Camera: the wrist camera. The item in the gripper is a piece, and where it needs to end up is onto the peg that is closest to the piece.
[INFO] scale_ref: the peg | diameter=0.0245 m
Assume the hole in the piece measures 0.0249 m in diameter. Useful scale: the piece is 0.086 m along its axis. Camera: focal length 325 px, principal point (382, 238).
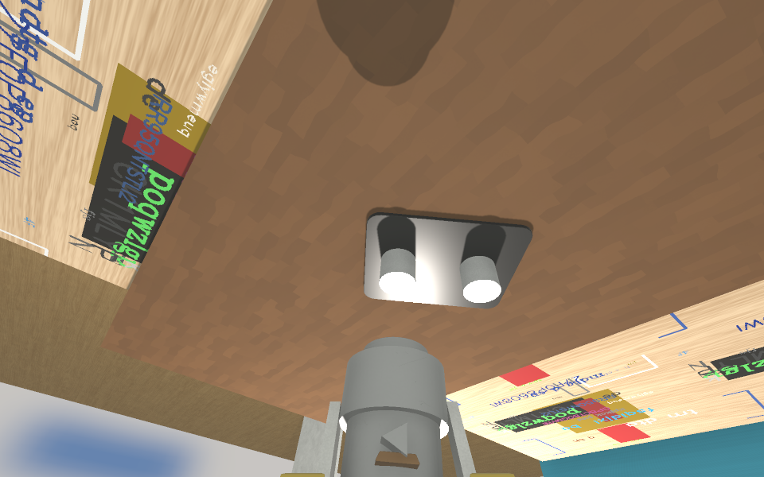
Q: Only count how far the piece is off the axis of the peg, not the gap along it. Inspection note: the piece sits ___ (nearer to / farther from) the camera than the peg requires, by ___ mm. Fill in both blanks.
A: Nearer to, 12.4 mm
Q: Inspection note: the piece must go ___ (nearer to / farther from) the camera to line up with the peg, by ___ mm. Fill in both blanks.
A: Farther from, 12.4 mm
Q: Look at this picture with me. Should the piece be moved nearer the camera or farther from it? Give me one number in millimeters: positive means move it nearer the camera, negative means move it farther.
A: -12.4 mm
